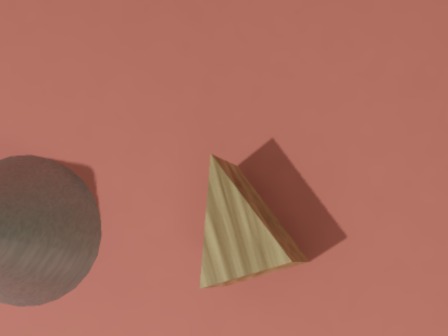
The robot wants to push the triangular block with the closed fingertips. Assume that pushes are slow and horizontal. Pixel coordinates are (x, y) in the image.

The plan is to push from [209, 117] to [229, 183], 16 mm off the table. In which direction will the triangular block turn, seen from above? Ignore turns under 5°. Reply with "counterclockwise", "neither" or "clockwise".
neither
